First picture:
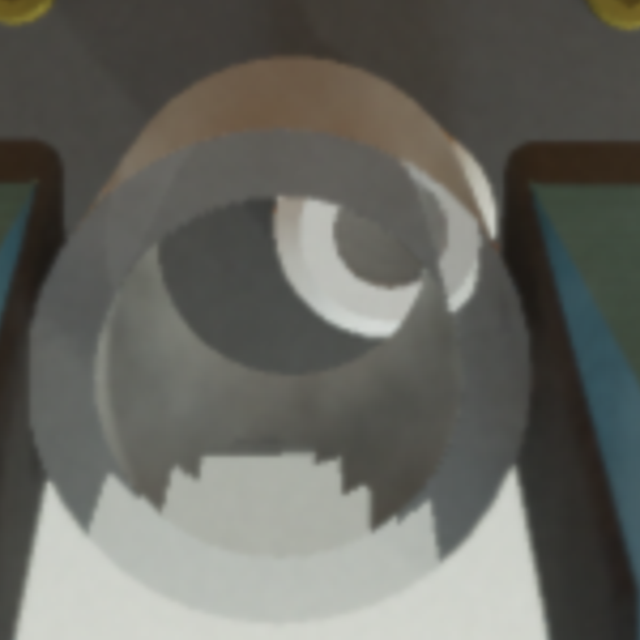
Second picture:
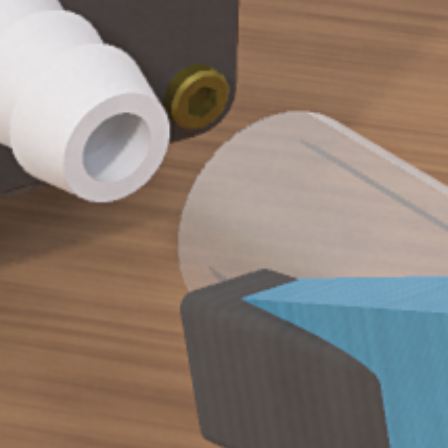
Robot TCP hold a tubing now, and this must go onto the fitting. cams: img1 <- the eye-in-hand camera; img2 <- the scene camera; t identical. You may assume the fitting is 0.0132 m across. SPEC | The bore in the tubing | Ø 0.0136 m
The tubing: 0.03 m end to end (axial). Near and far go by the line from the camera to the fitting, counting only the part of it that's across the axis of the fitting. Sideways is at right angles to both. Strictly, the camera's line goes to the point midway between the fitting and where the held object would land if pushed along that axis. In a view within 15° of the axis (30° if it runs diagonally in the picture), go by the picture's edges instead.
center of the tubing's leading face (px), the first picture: [293, 242]
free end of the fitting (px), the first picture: [390, 231]
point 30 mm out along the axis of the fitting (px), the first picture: [423, 269]
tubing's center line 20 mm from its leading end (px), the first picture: [285, 322]
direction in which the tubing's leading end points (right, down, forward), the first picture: [-0.04, -0.10, 0.99]
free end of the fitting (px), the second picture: [116, 147]
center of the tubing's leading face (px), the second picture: [273, 217]
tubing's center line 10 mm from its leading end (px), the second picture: [343, 263]
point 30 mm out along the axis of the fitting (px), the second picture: [311, 319]
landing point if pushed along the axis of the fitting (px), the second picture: [174, 134]
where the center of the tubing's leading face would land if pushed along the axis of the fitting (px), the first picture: [291, 225]
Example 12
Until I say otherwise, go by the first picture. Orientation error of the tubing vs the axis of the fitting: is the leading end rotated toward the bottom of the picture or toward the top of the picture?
up
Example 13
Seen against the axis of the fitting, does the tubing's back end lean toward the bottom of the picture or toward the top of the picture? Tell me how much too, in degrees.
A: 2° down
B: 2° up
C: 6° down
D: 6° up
C
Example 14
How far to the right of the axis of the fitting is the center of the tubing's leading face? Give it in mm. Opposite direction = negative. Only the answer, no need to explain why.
-5.6
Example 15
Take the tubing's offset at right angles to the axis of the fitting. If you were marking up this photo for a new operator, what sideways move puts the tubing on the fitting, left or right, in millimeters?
Right, 5.6 mm
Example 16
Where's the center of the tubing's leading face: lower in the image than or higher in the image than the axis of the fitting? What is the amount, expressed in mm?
0.3 mm higher
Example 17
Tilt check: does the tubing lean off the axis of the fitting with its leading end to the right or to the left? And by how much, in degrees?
1° right
